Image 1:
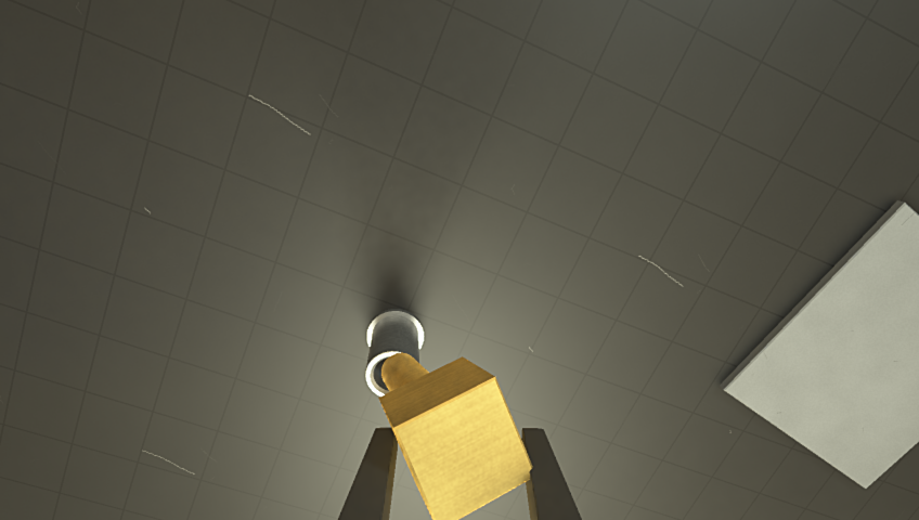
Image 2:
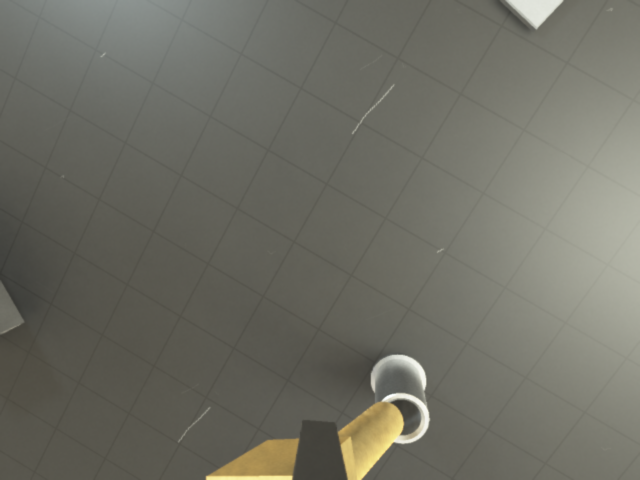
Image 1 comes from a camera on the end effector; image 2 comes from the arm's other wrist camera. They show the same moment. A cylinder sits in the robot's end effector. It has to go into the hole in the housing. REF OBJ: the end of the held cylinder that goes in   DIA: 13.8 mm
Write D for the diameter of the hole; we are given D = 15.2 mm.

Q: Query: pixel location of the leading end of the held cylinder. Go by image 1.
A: [400, 371]
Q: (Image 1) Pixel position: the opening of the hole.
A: [392, 376]
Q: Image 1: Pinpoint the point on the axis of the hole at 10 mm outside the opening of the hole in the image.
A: [391, 390]
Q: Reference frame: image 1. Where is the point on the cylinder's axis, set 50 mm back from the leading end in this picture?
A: [428, 406]
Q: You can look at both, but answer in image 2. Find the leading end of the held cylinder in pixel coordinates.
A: [385, 420]
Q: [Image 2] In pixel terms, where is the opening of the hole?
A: [401, 419]
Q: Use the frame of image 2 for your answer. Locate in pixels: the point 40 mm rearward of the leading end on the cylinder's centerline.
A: [346, 457]
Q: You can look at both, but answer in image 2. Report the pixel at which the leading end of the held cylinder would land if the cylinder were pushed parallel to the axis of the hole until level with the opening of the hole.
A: [384, 408]
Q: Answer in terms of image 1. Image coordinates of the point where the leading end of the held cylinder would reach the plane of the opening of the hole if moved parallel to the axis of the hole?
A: [400, 359]
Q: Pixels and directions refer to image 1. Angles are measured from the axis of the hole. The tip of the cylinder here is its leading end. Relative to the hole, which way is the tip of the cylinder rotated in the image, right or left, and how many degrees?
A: Left, 9 degrees
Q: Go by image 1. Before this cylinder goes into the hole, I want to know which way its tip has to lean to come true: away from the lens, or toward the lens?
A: Toward the lens
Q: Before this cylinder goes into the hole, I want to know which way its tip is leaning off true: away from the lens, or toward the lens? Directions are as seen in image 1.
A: Away from the lens
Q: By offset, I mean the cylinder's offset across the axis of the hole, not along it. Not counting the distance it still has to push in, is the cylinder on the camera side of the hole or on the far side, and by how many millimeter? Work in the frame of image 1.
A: On the camera side, 7 mm.
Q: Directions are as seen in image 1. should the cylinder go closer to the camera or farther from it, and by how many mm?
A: farther from the camera, 7 mm
